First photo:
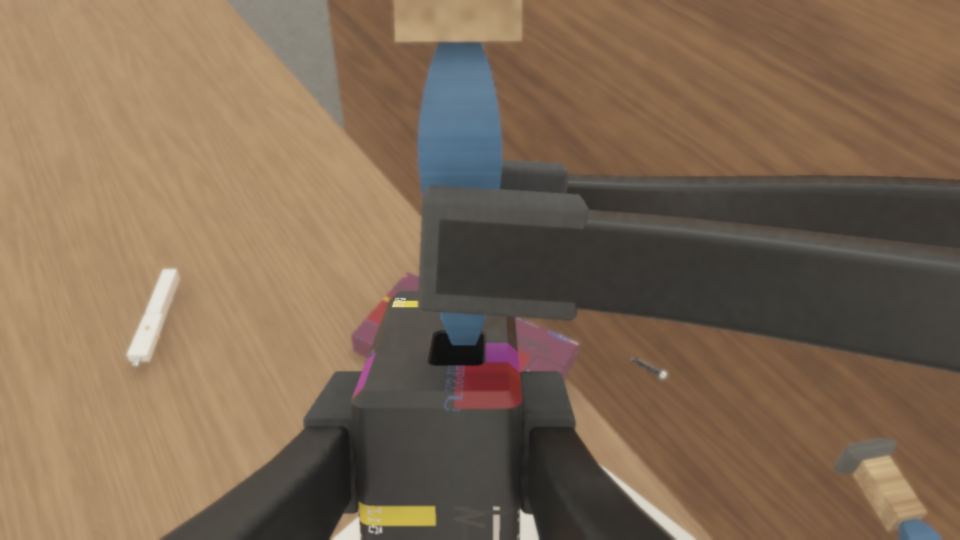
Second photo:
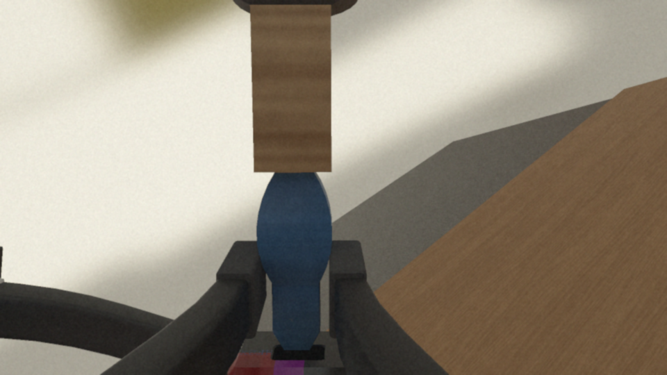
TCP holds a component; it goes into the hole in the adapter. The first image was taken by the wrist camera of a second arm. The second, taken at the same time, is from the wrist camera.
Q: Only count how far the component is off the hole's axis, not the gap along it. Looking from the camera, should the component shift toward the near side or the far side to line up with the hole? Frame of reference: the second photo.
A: Far side
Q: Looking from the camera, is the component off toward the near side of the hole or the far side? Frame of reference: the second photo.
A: Near side
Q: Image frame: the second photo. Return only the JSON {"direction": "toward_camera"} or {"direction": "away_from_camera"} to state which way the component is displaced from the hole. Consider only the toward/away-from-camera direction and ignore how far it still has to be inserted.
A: {"direction": "toward_camera"}
